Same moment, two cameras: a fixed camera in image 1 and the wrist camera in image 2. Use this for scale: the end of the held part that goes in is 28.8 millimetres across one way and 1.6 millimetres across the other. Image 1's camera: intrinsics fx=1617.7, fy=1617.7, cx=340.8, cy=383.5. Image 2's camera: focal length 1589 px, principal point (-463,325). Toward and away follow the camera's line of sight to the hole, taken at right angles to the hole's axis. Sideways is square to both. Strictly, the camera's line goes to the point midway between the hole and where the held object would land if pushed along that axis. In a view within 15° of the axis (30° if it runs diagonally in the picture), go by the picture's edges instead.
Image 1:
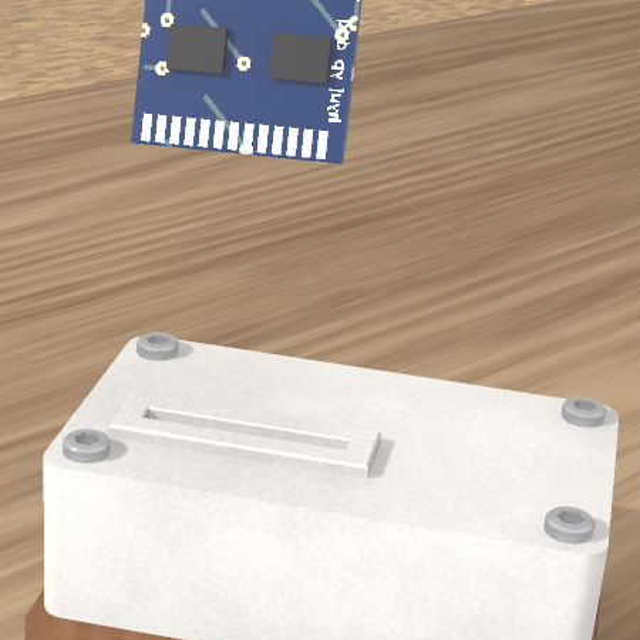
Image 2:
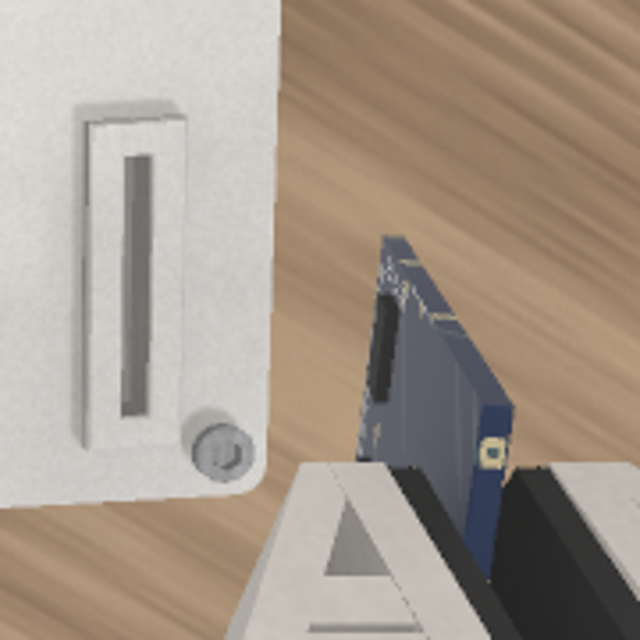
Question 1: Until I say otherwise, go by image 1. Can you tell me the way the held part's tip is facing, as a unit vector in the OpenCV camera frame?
[-0.11, 0.99, 0.08]

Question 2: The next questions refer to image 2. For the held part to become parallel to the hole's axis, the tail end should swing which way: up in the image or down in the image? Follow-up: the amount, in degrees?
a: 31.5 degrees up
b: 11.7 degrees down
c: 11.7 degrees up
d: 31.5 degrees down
c

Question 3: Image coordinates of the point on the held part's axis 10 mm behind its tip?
(385,429)

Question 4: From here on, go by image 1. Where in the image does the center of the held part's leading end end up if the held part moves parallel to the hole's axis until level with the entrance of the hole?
(222,440)

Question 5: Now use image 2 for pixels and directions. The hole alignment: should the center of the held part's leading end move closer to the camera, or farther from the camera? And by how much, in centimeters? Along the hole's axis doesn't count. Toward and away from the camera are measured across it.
0.5 cm closer

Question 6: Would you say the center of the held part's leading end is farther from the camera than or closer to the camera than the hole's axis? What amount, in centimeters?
0.5 cm farther

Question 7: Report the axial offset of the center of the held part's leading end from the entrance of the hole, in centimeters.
4.3

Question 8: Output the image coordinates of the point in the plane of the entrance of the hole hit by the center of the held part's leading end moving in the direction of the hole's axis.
(179,305)

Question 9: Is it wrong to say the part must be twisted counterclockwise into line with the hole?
No

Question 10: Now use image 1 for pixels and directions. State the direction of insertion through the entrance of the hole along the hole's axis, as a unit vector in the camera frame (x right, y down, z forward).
[-0.08, 0.89, 0.44]

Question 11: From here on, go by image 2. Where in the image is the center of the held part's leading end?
(373,396)

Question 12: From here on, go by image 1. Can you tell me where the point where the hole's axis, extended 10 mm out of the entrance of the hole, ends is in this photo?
(249,366)

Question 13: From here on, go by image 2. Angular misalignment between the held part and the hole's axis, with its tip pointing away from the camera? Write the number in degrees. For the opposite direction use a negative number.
18.8

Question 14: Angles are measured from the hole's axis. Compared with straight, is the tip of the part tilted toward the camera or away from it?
The tip is tilted 18.8° away from the camera.

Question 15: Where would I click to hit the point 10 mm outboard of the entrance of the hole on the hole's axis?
(171,303)

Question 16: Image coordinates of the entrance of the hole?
(137,287)

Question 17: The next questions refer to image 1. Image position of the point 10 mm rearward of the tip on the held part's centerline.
(244,77)

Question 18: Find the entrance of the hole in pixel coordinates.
(246,428)

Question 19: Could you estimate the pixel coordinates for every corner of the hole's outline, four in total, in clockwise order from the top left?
(149,407), (349,439), (345,449), (143,416)

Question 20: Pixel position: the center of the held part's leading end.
(236,153)

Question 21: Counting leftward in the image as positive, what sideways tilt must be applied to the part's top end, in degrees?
3.1°

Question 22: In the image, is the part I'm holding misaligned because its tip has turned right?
No
